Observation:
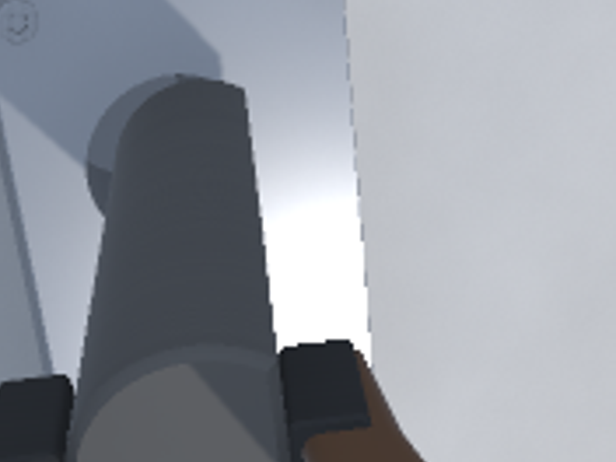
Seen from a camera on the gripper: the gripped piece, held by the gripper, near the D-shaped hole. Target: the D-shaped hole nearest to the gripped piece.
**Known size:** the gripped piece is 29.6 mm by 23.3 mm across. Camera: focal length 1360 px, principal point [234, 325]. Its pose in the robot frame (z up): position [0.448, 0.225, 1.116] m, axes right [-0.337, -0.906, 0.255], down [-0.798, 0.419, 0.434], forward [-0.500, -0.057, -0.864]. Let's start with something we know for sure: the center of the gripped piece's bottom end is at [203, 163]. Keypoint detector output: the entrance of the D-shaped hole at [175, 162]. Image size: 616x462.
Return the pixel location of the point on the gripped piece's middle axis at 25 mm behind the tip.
[204, 217]
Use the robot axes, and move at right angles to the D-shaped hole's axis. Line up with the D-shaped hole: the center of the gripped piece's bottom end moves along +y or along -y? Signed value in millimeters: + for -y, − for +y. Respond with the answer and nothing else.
-4
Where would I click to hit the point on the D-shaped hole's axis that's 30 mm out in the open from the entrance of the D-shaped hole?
[219, 228]
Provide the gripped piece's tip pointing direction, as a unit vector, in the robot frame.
[-0.10, -0.21, -0.97]
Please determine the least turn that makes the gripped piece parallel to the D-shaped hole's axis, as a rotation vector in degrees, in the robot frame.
[12, -6, 0]
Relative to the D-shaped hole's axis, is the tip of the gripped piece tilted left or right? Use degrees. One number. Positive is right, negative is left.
+13
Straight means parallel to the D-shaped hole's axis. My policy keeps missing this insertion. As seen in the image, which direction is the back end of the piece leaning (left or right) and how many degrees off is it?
Left, 13 degrees
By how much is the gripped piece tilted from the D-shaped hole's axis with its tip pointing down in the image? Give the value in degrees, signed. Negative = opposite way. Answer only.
+1
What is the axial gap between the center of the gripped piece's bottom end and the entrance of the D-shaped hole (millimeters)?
3
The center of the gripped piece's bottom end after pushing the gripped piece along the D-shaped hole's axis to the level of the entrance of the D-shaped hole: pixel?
[199, 157]
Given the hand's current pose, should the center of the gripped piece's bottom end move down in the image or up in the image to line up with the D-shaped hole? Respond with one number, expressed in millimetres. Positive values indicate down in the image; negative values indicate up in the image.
+1
